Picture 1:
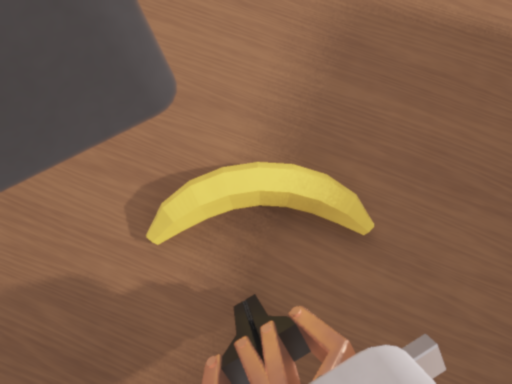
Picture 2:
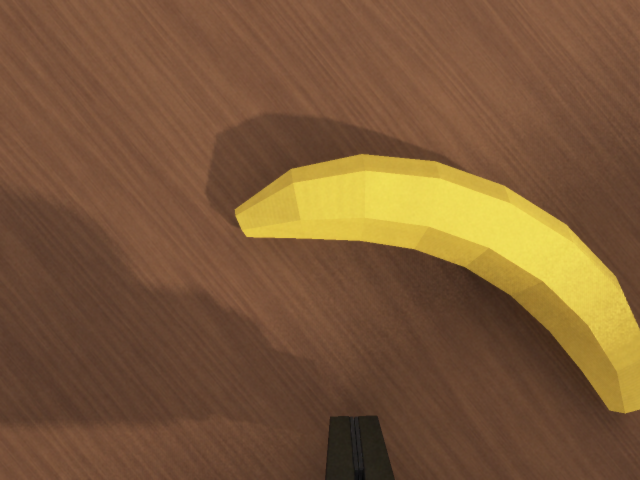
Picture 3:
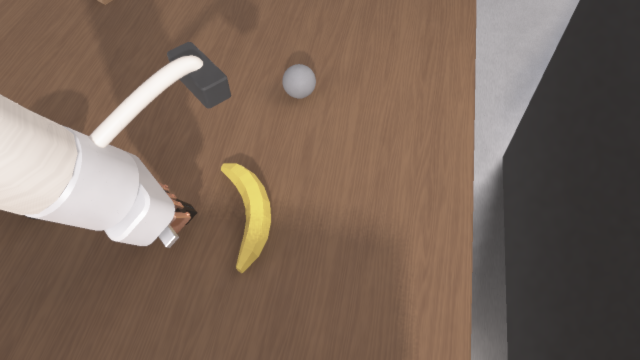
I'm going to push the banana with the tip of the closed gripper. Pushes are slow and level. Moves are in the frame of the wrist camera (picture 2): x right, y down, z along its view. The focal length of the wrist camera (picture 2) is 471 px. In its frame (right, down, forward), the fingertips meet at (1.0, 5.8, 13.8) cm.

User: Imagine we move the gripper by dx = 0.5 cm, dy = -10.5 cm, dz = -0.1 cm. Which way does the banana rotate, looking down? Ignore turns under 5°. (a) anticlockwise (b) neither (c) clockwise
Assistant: c
